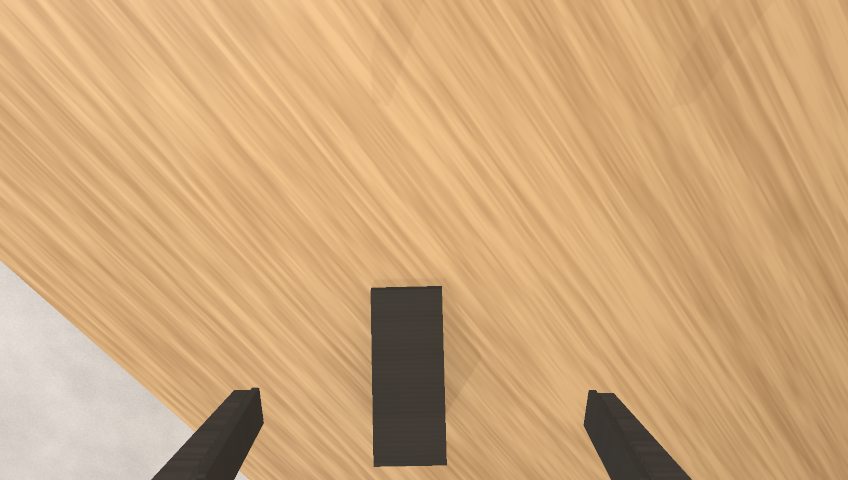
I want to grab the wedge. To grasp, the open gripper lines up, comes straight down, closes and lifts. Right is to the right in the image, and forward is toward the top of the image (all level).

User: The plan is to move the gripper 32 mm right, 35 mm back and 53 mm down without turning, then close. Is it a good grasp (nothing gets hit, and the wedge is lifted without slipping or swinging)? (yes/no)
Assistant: no

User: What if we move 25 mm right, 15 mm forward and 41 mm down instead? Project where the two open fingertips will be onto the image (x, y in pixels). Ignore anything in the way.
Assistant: (368, 296) and (617, 298)

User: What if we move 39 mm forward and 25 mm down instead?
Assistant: (277, 245) and (570, 247)

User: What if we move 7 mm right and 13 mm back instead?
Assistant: (291, 441) and (604, 444)

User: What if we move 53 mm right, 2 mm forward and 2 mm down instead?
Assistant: (451, 394) and (770, 397)

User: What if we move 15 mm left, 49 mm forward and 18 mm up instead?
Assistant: (129, 264) and (574, 267)

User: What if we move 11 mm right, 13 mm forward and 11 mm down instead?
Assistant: (306, 343) and (612, 345)
